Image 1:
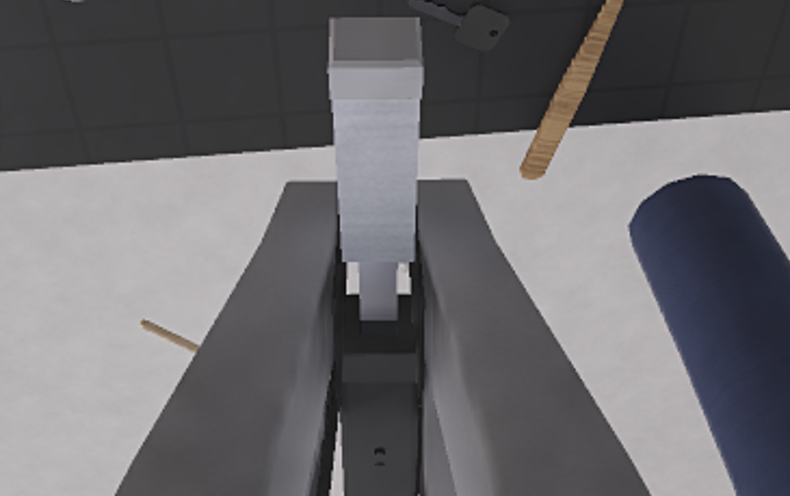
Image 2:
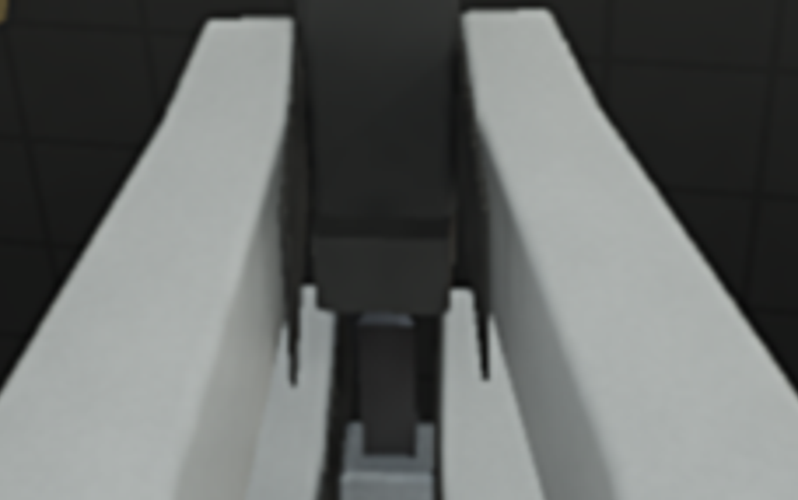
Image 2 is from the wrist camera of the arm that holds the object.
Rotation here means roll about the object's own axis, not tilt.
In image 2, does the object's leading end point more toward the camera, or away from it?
Away

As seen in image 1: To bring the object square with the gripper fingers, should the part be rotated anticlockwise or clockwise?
Clockwise

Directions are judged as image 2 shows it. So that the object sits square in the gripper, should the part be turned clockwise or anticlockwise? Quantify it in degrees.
4.8° anticlockwise

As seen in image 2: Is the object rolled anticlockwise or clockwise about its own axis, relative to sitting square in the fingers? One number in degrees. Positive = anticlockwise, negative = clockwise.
-4.8
